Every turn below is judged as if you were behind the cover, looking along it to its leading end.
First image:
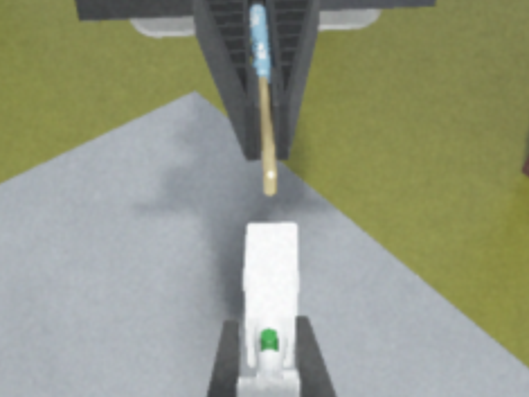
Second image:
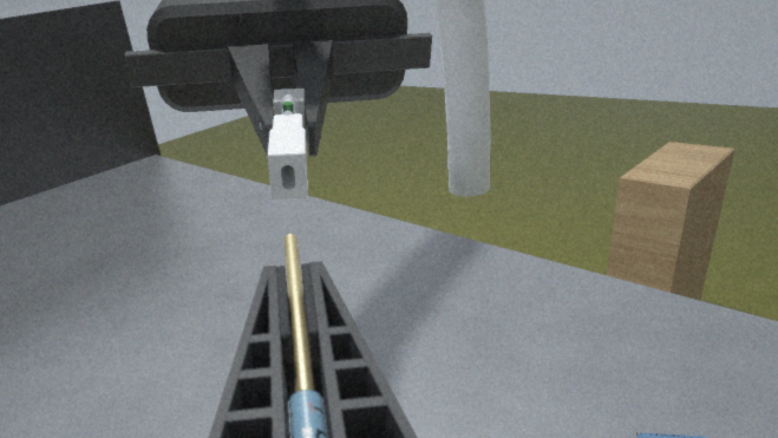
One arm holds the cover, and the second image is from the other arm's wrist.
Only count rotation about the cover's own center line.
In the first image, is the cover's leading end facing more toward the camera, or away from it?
away
